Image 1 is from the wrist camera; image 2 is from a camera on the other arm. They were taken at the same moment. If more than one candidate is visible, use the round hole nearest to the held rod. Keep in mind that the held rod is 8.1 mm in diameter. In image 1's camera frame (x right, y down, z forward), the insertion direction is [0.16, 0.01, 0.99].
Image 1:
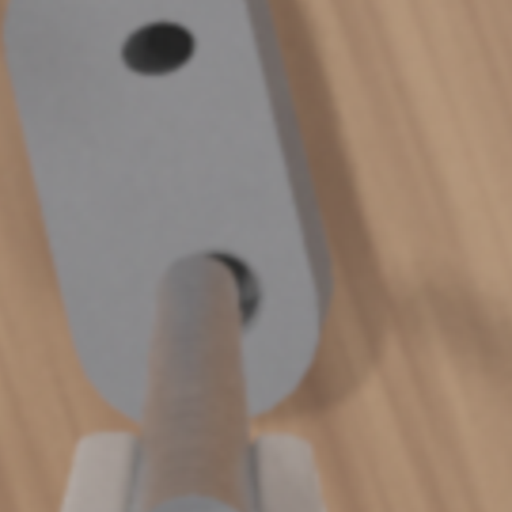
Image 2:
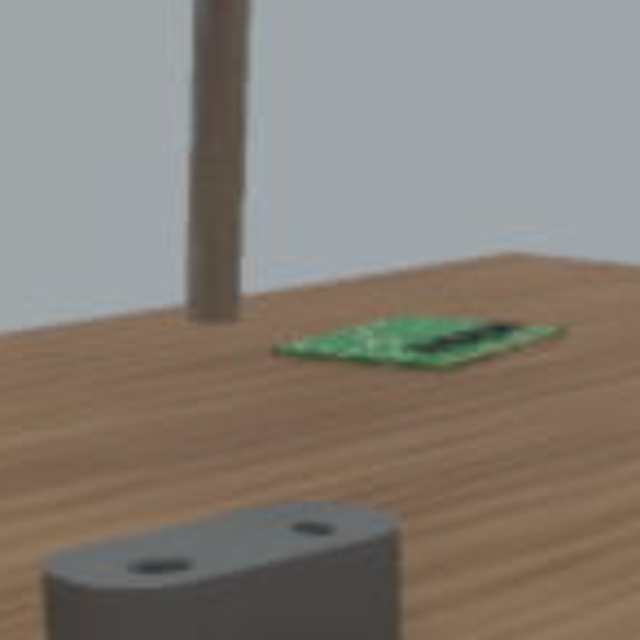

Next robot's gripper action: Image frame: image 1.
Swing the held rod's tail end 9° left, pivoting on its tip. Shift the held rod 3.4 mm left and 8.6 mm down in the image. Then push it straight in.
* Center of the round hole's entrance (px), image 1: (217, 295)
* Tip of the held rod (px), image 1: (196, 296)
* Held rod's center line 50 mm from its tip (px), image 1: (194, 452)
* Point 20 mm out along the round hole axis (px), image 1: (191, 338)
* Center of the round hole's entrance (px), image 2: (160, 564)
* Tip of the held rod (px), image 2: (212, 317)
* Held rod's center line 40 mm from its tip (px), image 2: (221, 48)
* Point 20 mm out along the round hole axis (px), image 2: (154, 435)
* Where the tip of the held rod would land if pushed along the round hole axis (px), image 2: (222, 561)
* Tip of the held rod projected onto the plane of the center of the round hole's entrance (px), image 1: (246, 222)

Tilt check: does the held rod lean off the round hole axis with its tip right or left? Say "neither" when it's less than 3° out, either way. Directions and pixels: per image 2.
Left

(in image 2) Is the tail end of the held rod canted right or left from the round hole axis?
Right
